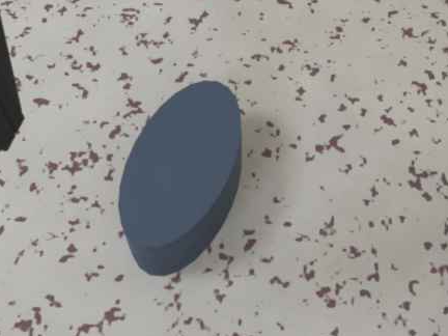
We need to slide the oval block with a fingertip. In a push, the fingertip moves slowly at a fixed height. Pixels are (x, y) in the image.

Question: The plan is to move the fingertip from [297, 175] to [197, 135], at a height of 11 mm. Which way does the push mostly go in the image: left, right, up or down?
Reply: left

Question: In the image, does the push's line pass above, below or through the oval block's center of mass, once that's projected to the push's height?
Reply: Above it

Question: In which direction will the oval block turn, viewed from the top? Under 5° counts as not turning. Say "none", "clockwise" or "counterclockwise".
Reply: counterclockwise
